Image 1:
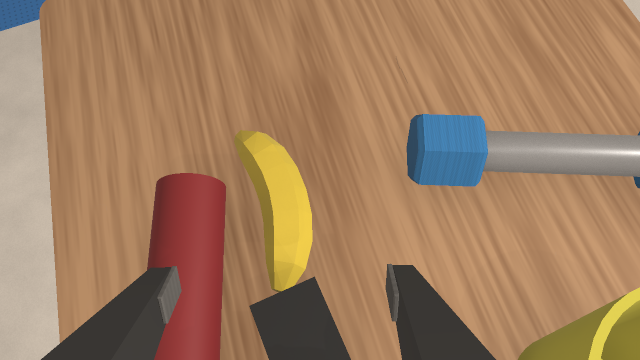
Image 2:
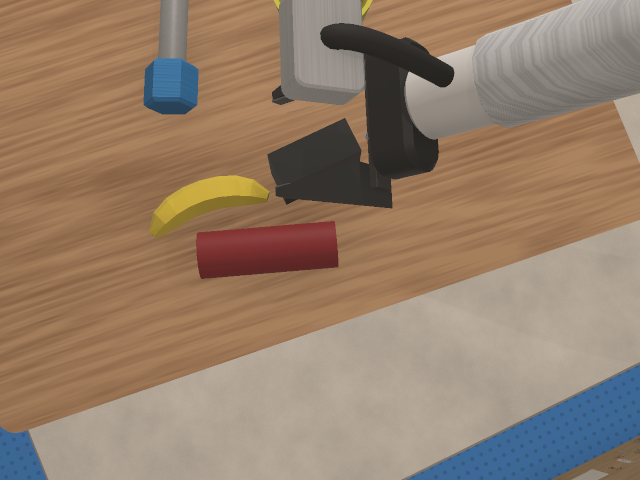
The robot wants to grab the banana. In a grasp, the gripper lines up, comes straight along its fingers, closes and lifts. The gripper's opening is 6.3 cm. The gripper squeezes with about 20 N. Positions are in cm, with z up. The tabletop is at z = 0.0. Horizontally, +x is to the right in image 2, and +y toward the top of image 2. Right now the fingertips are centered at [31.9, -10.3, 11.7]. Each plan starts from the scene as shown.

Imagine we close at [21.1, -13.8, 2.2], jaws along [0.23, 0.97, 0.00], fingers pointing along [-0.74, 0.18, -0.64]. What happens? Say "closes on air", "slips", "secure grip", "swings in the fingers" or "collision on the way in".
slips

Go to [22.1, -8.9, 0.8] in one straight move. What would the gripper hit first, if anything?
The banana

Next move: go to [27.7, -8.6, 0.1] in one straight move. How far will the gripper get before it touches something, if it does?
About 9.4 cm
